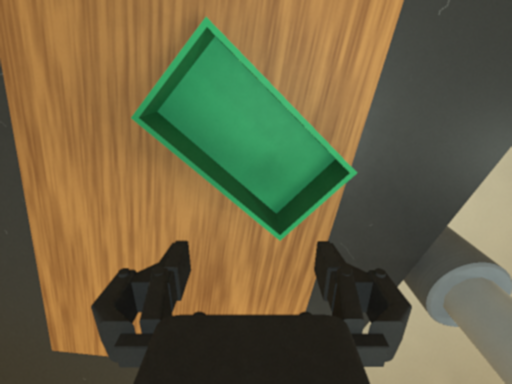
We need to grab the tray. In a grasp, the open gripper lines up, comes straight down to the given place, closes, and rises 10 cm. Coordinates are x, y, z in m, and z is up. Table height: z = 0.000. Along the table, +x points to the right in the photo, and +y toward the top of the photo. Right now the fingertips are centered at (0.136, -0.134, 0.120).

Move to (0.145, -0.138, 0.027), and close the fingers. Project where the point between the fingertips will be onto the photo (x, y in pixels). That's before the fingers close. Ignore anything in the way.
(263, 194)

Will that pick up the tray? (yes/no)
no

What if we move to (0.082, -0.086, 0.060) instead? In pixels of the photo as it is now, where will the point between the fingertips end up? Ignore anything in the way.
(173, 144)

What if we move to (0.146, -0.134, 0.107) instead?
(269, 242)

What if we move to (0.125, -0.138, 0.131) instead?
(230, 275)

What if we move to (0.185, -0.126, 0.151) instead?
(367, 284)

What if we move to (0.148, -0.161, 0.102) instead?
(271, 273)

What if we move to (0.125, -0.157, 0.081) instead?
(238, 249)

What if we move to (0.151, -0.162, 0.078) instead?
(273, 253)

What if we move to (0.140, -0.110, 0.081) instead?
(259, 188)
